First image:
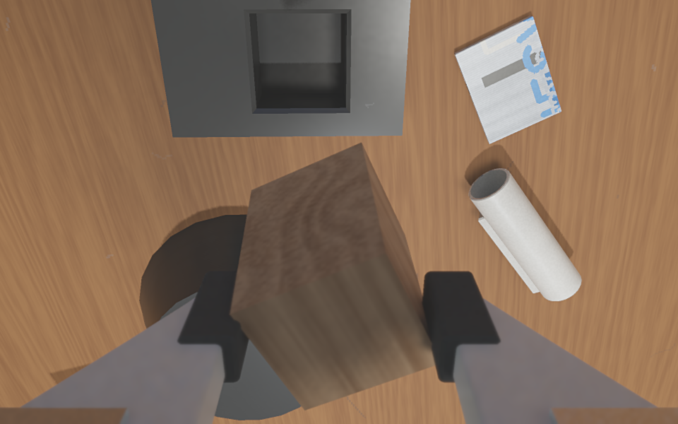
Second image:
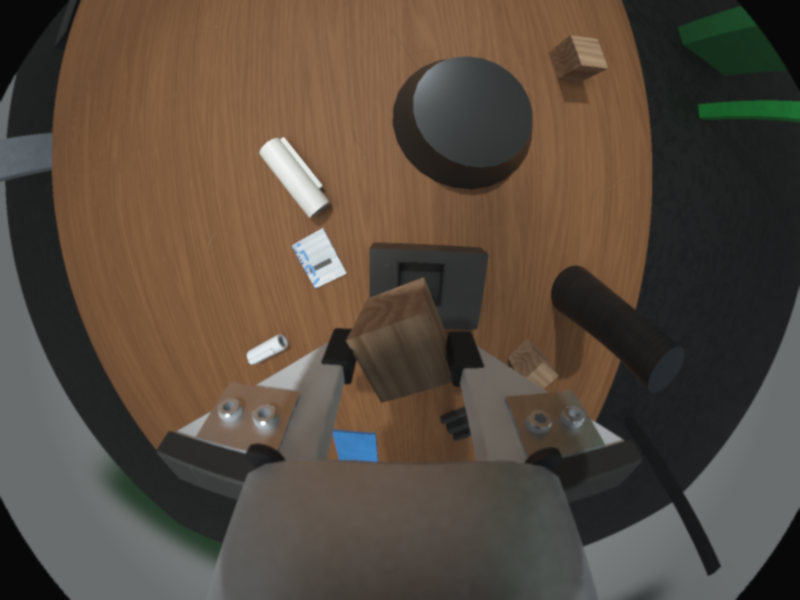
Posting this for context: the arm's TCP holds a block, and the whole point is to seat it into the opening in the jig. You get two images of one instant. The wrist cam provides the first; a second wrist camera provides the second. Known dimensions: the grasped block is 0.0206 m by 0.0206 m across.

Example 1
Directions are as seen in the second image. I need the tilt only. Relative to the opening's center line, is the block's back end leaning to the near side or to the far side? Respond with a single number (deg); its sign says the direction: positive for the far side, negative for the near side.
-4

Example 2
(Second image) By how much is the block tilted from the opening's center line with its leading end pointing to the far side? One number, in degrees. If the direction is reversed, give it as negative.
4

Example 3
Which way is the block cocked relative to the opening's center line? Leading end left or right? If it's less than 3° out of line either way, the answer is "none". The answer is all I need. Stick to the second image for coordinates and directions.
none

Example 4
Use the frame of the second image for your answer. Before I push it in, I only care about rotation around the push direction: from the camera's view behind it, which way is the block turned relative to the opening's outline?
Counterclockwise

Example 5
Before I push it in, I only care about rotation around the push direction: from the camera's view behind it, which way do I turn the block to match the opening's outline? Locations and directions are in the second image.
Clockwise

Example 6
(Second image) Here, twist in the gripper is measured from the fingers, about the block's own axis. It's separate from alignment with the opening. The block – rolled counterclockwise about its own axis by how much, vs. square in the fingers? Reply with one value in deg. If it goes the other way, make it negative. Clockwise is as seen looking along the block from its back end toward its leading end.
24

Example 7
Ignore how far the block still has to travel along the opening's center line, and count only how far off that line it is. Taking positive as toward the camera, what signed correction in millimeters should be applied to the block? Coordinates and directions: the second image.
-13 mm

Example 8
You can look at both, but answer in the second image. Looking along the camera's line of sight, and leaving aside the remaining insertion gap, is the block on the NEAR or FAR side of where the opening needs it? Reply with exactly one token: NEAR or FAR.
NEAR
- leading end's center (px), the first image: [330, 213]
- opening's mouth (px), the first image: [299, 63]
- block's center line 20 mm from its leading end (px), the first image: [336, 286]
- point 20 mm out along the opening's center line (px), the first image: [296, 83]
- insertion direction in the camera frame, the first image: [-0.03, -0.48, 0.88]
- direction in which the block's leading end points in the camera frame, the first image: [-0.06, -0.53, 0.85]
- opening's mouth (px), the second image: [420, 286]
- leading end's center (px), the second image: [406, 314]
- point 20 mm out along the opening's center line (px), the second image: [421, 299]
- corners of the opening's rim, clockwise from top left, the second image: [398, 263], [444, 265], [440, 307], [397, 305]
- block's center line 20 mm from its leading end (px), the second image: [403, 342]
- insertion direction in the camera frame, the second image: [0.02, -0.39, 0.92]
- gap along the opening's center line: 62 mm
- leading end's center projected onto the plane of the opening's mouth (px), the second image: [407, 265]
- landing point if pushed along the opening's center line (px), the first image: [328, 106]

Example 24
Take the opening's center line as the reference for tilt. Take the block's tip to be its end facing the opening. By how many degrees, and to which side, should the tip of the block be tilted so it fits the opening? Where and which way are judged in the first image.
2° to the right

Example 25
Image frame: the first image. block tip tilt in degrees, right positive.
-2
